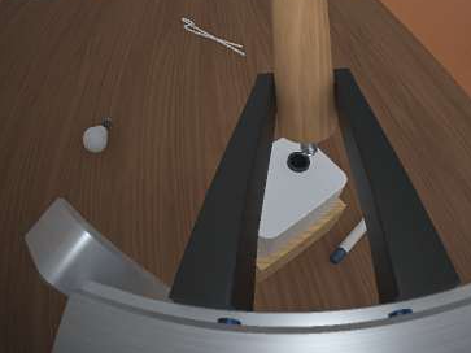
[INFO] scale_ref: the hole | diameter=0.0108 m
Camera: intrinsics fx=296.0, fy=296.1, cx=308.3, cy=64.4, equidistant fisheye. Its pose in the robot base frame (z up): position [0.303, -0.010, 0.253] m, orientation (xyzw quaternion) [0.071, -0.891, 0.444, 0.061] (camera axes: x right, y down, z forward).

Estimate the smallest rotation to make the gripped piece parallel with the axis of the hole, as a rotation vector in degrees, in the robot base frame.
[-8, -13, 0]
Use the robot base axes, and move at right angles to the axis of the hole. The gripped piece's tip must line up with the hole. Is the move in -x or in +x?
+x
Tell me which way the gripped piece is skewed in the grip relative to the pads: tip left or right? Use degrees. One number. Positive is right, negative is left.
0
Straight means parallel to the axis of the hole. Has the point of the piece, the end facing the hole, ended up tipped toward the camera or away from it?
Toward the camera
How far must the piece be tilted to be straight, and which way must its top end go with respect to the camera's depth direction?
6 degrees, top end toward the camera
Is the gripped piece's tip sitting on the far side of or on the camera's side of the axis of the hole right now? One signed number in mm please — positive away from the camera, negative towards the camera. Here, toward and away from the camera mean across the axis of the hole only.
-7.1
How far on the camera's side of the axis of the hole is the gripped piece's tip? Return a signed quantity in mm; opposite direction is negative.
7.1
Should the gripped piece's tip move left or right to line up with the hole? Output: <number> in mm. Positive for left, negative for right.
4.4
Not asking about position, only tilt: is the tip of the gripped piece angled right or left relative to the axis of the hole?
right
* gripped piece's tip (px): (309, 150)
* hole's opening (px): (298, 160)
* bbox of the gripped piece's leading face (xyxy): [300, 145, 317, 156]
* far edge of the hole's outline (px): (300, 154)
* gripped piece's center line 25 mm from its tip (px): (306, 117)
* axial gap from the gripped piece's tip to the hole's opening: 22.7 mm
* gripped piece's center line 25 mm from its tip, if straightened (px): (317, 122)
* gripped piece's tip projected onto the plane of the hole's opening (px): (303, 170)
